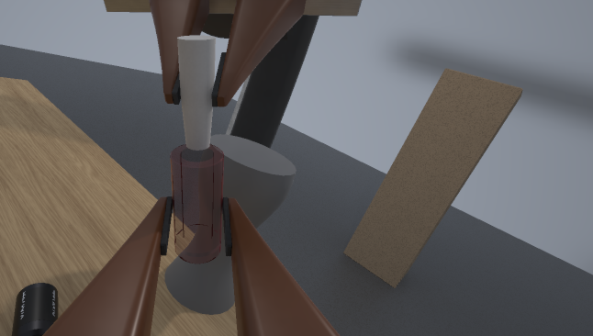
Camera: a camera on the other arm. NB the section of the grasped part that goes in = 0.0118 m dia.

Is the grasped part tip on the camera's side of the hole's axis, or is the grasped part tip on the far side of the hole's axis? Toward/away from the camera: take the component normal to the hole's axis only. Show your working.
Tip at [198, 145], hole at [197, 153]
Gap along the axis ≈ 2.3 mm
Pushed straight in, it lands at [198, 150]
Its miss has a component of 3.1 px away from the camera
Scale that way ≈ 1.21 px/mm
Offset = 3.1 / 1.21 = 2.6 mm
Final answer: Far side
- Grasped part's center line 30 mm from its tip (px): [196, 64]
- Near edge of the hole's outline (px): [197, 161]
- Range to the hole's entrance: 12.4 cm
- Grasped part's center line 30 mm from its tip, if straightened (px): [197, 65]
